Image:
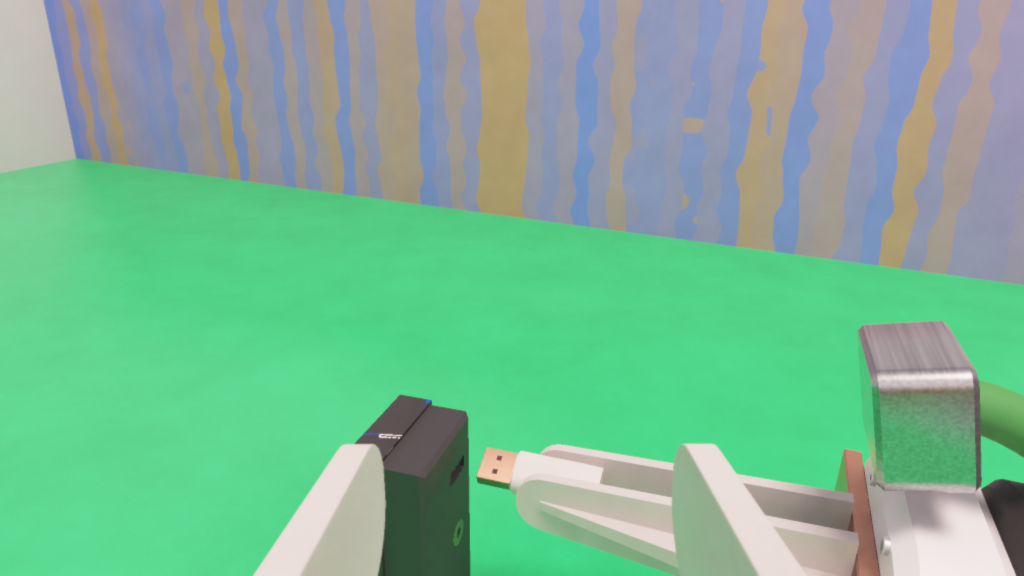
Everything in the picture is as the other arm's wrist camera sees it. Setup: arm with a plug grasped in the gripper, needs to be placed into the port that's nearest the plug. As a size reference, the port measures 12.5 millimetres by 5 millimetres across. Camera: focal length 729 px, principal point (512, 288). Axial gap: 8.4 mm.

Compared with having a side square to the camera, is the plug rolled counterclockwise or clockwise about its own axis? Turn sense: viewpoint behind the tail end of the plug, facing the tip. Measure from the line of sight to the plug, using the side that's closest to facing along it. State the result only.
Clockwise

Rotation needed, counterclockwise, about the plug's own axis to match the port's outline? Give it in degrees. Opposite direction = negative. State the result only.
-24

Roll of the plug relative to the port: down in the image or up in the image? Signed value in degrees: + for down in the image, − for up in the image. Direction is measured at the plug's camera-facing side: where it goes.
24

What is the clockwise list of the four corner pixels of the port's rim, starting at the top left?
(463, 454), (463, 466), (450, 487), (450, 474)

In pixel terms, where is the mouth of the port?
(457, 470)

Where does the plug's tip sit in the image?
(481, 464)

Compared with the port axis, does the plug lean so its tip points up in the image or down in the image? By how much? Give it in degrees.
1° up

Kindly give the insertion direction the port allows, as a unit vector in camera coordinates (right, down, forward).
[-0.95, -0.12, 0.28]

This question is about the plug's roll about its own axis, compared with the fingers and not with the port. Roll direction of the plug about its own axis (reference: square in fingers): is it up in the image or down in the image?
Down

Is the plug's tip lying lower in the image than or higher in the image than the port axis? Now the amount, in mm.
4 mm higher

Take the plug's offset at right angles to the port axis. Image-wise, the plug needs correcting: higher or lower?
Lower

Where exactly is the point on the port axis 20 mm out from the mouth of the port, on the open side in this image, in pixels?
(512, 481)

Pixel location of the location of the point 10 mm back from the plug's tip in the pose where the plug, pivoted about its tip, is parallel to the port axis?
(509, 470)

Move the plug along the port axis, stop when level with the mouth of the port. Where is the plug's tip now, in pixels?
(459, 460)

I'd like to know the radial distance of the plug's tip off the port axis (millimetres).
4
